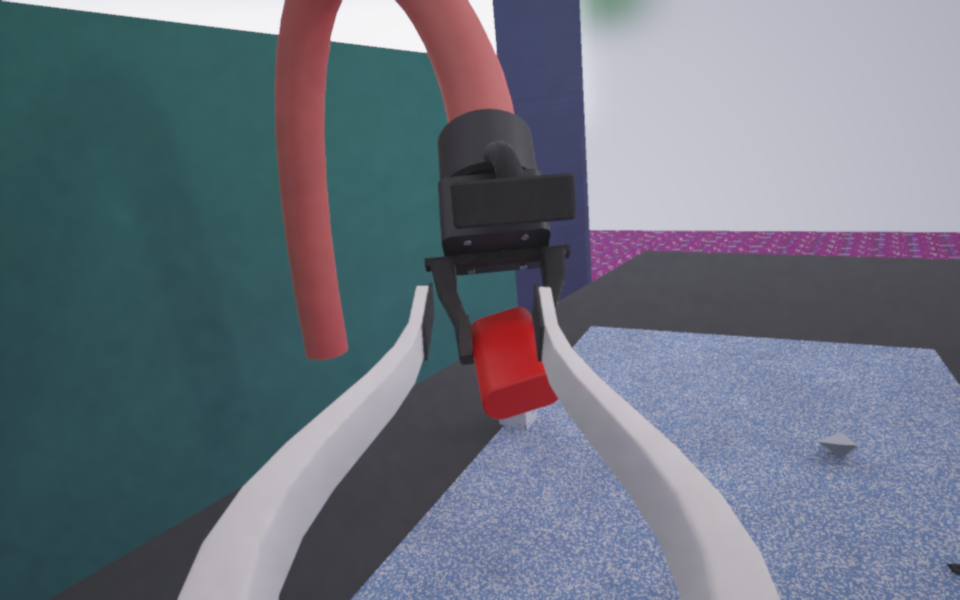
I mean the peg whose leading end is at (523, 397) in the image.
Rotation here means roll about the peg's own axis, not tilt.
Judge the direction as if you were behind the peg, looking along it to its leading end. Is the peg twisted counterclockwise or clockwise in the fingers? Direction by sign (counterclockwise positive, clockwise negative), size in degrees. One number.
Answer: -12
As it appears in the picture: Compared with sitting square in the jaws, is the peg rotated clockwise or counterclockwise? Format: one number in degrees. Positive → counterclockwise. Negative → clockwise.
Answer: 12
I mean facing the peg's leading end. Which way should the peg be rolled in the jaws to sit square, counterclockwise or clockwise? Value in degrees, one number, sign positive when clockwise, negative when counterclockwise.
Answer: 12
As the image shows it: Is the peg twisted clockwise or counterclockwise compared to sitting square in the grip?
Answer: counterclockwise
